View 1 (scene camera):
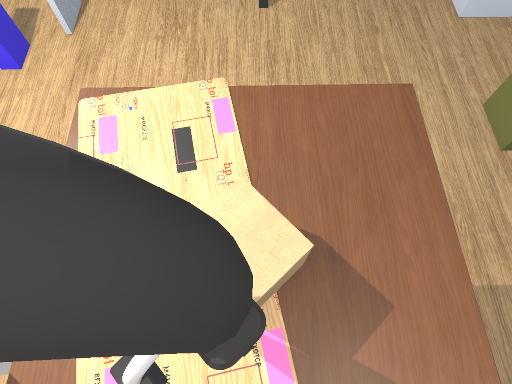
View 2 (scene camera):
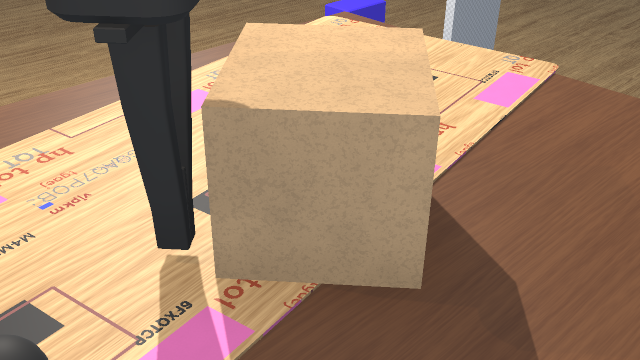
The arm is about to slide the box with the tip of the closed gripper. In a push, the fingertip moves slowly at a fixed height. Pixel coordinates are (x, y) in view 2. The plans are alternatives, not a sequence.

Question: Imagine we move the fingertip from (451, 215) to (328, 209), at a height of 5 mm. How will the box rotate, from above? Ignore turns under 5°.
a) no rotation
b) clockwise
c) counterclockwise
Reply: a

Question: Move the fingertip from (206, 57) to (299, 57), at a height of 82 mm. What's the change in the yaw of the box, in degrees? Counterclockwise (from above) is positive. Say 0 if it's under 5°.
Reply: -20

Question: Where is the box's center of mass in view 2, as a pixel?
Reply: (326, 144)

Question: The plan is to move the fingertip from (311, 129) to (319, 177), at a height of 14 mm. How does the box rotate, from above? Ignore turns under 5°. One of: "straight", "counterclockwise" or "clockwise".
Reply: straight

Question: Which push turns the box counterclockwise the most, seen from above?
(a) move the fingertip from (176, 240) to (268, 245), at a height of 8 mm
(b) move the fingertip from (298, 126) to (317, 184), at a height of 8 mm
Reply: (a)

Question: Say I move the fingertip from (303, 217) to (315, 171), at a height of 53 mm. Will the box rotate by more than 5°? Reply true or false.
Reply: false
